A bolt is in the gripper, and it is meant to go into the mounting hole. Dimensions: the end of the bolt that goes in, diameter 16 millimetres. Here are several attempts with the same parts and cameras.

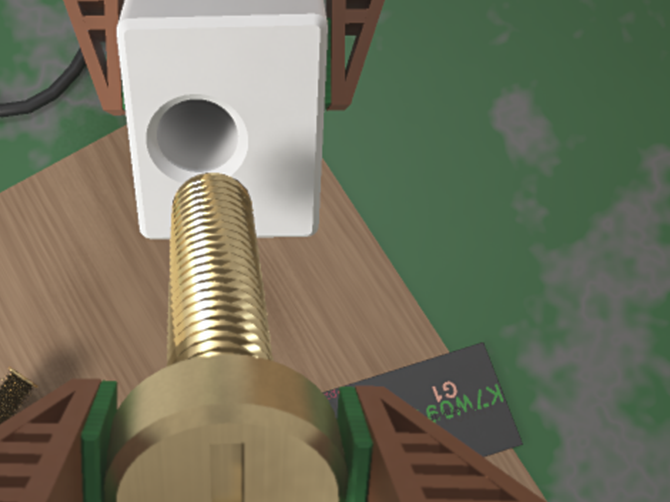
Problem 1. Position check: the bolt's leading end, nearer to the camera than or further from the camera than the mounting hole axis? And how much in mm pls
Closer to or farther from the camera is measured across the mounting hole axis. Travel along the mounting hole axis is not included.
Further, 6 mm
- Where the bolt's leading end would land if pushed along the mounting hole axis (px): (213, 169)
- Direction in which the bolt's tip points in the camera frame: [-0.04, -0.59, 0.81]

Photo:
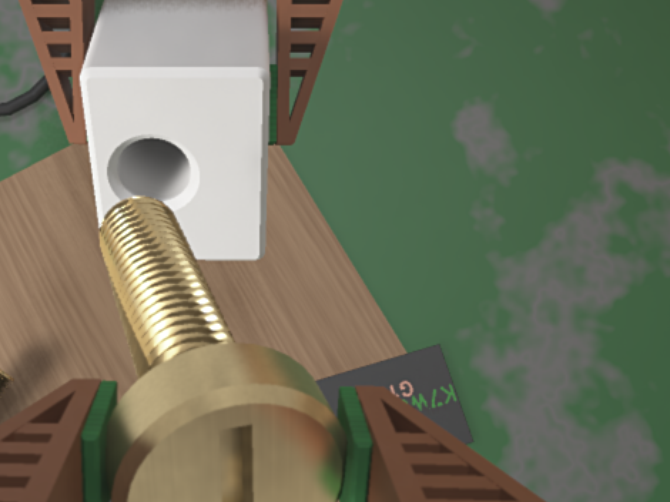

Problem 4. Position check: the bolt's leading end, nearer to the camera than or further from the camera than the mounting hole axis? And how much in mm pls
Nearer, 4 mm
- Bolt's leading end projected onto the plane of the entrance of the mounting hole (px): (150, 158)
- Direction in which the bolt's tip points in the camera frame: [-0.24, -0.51, 0.83]

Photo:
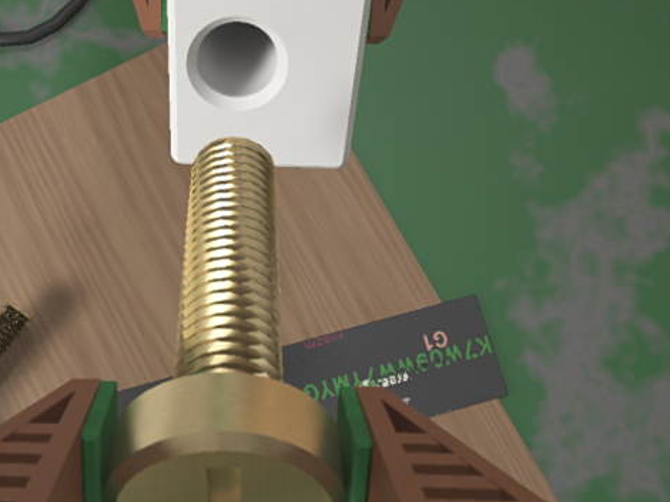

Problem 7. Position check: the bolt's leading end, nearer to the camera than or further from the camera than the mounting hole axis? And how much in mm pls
Further, 8 mm
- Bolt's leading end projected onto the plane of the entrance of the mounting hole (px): (235, 102)
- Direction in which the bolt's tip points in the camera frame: [0.02, -0.69, 0.72]

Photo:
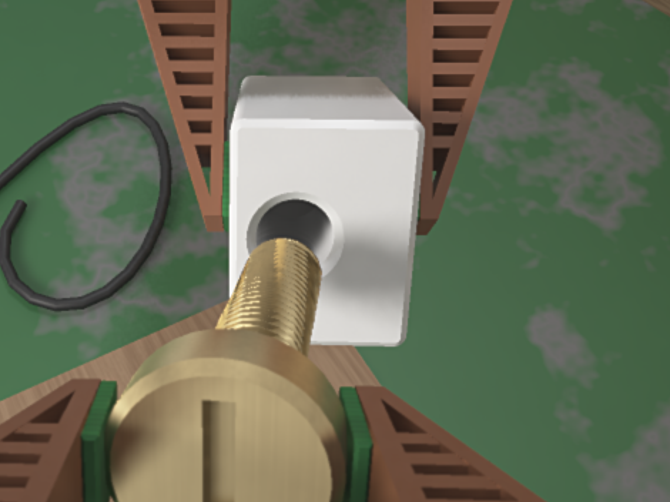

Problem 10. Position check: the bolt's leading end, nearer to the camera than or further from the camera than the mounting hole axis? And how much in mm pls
Further, 4 mm
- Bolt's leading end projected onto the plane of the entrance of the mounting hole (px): (282, 257)
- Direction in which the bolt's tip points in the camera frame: [0.16, -0.38, 0.91]
